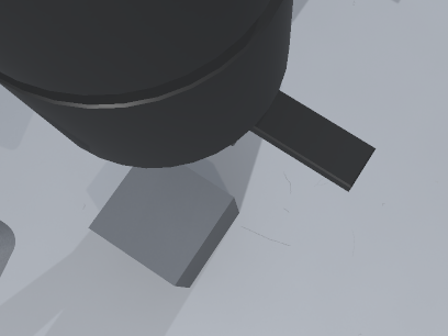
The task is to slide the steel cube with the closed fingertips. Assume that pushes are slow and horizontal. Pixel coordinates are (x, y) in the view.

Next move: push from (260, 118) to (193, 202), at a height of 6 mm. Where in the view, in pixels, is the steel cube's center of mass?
(170, 219)

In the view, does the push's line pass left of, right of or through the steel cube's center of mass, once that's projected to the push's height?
Through it

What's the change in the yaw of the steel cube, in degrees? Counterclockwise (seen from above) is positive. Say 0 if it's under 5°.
0
